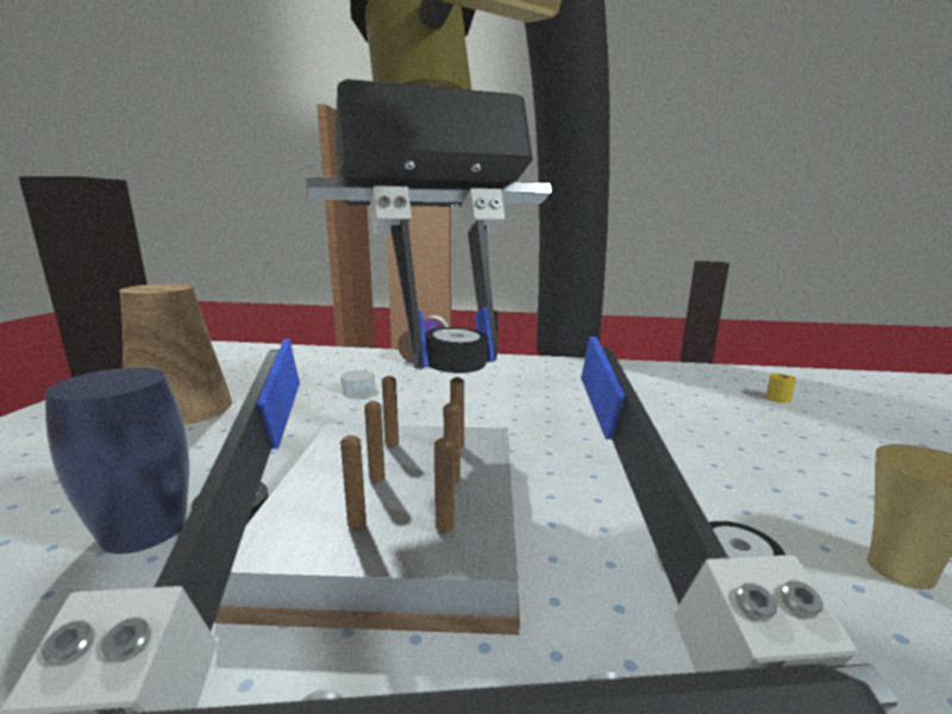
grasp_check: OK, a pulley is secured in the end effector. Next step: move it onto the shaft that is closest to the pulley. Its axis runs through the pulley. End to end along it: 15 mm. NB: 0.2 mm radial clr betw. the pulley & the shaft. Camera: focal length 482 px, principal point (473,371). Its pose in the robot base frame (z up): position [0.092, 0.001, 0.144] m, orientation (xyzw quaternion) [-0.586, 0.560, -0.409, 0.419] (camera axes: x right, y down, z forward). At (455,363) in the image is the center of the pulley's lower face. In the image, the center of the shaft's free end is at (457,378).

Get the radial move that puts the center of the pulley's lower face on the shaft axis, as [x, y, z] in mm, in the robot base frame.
[-3.2, -1.3, 0.0]

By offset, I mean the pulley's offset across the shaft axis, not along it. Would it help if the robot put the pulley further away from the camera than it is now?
No

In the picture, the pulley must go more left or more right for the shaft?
More right

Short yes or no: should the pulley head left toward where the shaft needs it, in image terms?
No

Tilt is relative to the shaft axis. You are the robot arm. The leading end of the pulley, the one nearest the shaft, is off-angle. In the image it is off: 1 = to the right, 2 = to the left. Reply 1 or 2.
2

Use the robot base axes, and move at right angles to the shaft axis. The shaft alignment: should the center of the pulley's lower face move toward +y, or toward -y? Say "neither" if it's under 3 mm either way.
neither

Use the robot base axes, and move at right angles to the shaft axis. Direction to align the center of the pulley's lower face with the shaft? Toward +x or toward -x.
-x

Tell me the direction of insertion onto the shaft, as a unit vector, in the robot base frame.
[0.00, 0.00, -1.00]

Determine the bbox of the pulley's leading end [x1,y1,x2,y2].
[423, 353, 486, 374]

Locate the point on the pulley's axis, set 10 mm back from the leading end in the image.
(456,344)

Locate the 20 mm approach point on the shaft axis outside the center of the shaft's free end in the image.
(457,340)

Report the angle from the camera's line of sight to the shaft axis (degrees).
71

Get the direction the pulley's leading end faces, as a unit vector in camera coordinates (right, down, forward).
[-0.06, 0.94, 0.33]

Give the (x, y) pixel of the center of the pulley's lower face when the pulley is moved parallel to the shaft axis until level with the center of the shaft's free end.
(455,376)

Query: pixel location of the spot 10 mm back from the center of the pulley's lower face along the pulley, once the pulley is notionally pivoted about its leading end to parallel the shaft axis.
(455,344)
